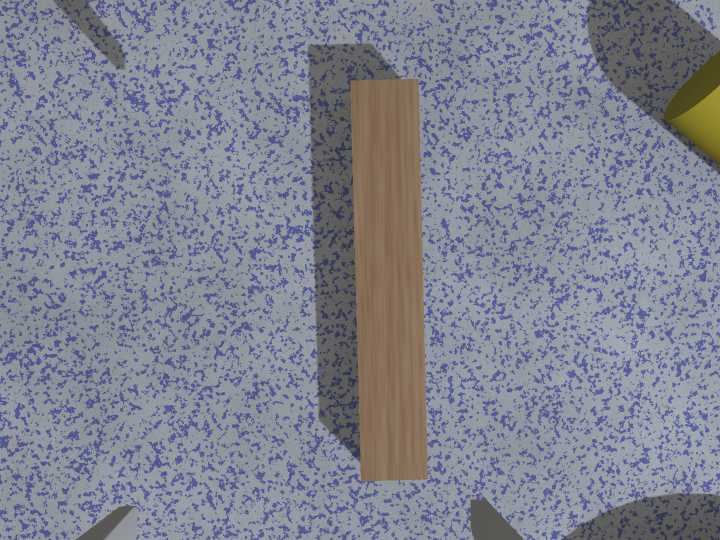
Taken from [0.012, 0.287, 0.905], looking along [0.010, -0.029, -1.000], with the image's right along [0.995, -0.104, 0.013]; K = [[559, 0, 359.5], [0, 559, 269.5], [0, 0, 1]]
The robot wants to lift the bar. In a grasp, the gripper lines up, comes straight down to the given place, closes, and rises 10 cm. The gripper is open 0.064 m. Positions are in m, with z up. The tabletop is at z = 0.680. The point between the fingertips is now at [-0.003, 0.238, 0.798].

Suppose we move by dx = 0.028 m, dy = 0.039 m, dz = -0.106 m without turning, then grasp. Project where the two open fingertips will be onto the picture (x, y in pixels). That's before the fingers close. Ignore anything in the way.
[307, 278] and [475, 276]

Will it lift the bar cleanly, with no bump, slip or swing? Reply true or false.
true

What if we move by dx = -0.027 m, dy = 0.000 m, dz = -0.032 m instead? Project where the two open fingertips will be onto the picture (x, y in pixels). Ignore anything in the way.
[80, 470] and [337, 465]

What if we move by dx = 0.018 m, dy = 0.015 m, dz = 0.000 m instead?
[224, 432] and [557, 426]

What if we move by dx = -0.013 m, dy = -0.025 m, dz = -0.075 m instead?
[195, 491] and [391, 488]

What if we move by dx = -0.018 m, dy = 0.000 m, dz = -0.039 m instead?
[127, 456] and [371, 452]

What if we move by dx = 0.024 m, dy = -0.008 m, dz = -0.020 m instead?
[280, 503] and [559, 497]

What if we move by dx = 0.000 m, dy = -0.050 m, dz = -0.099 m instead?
[255, 524] and [427, 521]

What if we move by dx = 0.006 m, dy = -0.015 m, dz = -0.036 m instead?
[221, 509] and [468, 504]
